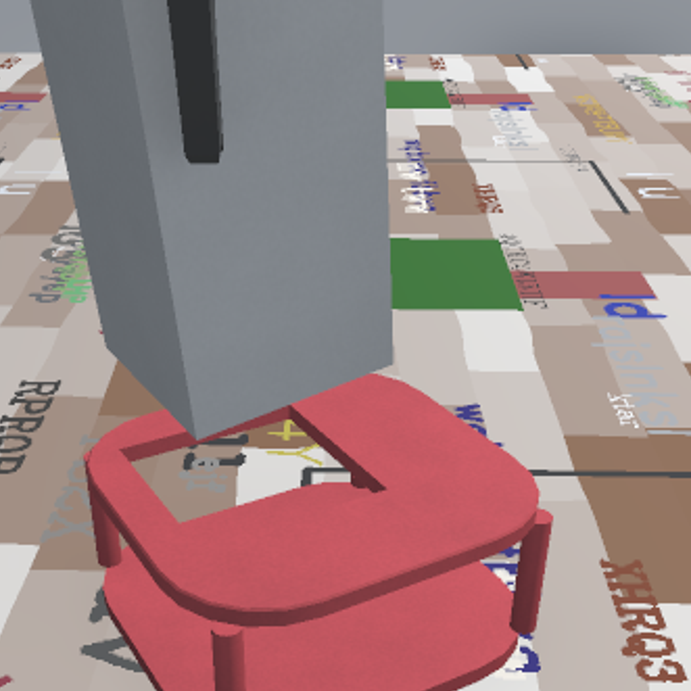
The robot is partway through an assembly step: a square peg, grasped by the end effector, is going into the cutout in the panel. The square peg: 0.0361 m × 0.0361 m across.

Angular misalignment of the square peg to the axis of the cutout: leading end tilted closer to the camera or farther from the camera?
farther

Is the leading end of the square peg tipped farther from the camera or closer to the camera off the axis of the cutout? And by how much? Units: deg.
farther, 4 degrees

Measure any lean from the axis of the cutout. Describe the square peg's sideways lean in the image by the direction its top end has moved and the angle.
Left, 5°

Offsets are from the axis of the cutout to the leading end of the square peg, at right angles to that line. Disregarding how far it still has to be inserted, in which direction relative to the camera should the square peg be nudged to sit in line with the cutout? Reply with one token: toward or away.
away

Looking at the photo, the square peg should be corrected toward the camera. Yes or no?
No

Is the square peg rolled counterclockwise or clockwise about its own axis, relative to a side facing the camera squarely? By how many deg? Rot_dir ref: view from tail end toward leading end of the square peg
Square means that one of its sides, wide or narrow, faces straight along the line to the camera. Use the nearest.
counterclockwise, 25 degrees

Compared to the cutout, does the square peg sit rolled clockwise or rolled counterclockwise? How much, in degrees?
counterclockwise, 2 degrees

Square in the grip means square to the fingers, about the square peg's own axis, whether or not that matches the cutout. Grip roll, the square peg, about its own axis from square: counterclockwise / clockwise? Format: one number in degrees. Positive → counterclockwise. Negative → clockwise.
29

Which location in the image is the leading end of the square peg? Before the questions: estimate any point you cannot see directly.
[244, 355]

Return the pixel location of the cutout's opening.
[249, 468]

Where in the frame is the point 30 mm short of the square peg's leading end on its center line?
[222, 183]

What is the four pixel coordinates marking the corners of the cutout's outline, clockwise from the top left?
[119, 449], [289, 404], [387, 489], [199, 548]

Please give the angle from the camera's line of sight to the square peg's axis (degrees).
61 degrees

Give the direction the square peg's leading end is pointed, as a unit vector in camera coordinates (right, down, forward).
[0.08, 0.78, 0.62]

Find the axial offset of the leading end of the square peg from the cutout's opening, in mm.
24.8 mm

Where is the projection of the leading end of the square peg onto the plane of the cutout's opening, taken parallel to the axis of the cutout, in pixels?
[249, 479]

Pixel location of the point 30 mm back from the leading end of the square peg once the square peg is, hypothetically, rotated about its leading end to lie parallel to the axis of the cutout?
[238, 177]
